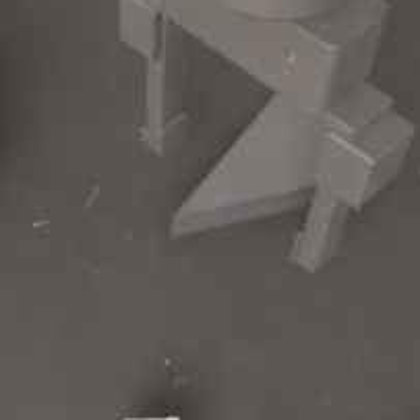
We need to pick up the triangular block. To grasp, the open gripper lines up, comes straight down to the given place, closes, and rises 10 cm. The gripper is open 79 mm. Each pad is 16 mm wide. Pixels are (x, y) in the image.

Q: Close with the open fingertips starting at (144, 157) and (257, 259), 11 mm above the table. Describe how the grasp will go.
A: It's held firmly, and lifts cleanly.
